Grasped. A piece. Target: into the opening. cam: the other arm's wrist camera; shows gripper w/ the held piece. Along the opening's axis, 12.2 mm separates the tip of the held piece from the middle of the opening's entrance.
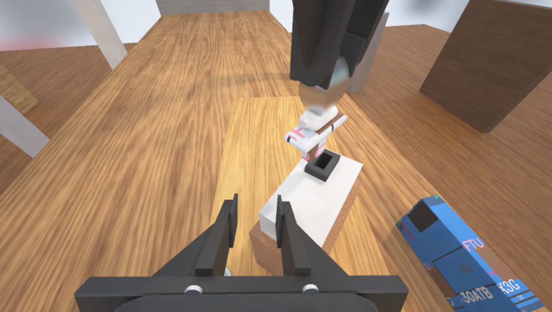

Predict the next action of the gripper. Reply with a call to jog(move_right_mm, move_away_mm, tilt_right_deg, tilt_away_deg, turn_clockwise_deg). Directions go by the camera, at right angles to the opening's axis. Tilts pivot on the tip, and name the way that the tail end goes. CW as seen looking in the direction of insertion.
jog(9.3, 8.7, 1, 4, -11)
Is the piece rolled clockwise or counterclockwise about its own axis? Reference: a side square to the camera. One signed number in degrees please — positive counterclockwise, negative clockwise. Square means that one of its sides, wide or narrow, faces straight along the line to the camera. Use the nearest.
-31.8
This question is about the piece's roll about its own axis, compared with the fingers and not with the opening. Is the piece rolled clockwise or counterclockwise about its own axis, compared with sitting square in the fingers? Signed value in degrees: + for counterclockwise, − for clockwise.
1.7
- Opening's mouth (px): [323, 160]
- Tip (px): [312, 155]
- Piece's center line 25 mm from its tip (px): [316, 130]
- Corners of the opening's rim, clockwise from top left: [323, 152], [332, 156], [323, 169], [313, 164]
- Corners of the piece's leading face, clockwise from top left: [301, 158], [314, 147], [322, 152], [309, 163]
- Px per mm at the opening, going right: 1.2
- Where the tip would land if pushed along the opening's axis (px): [310, 165]
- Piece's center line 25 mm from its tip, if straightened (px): [317, 129]
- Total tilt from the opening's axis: 3.6 deg
